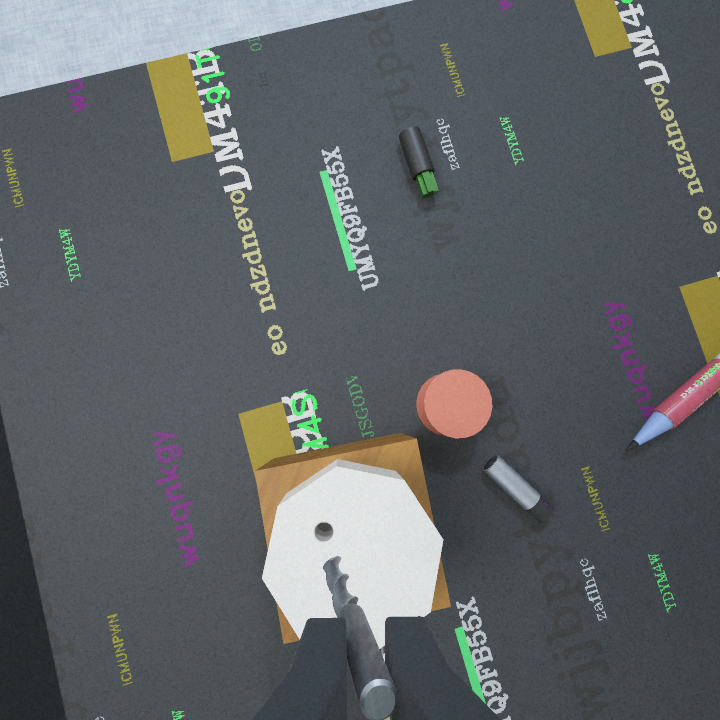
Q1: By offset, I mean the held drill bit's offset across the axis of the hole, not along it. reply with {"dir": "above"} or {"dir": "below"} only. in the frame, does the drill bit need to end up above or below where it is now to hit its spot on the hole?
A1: {"dir": "below"}
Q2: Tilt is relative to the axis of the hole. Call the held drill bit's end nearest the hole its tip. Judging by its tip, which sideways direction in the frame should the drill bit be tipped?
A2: Right
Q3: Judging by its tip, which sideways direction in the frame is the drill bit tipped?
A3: Left
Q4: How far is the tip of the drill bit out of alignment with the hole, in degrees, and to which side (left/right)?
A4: 7.4 degrees, left
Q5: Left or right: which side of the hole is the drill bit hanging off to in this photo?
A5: right
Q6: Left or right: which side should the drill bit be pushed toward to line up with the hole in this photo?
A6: left
